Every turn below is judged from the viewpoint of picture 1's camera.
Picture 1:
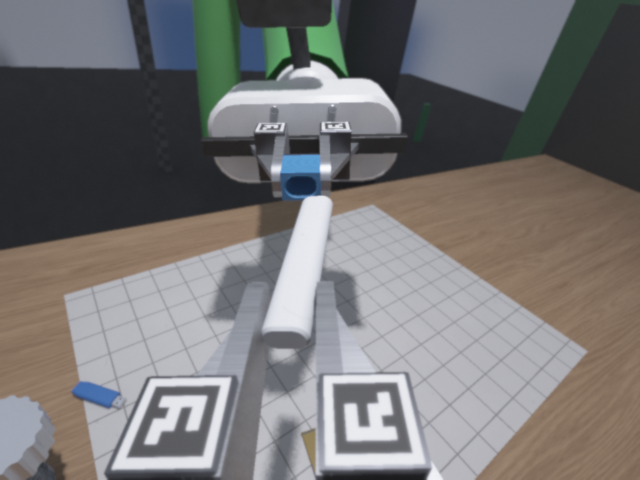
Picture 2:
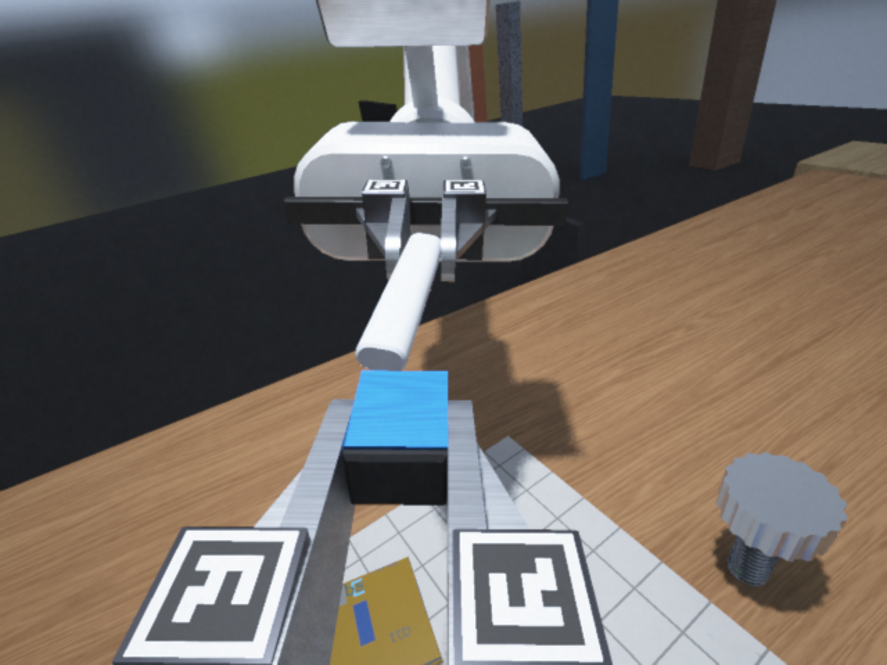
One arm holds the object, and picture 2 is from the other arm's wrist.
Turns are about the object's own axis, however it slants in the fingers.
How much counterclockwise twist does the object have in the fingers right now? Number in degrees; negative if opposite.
6.5
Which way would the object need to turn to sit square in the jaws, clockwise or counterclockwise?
clockwise
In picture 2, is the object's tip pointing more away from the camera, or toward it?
toward
